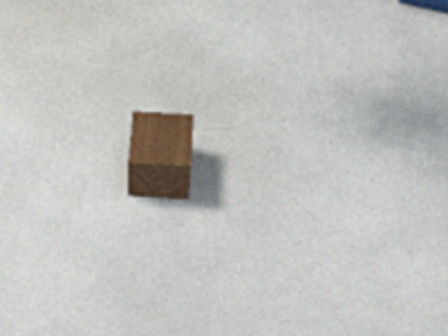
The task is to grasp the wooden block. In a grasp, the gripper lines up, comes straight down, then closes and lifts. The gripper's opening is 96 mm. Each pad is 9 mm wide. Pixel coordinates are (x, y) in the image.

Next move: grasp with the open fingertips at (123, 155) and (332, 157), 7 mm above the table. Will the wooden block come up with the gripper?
Yes.
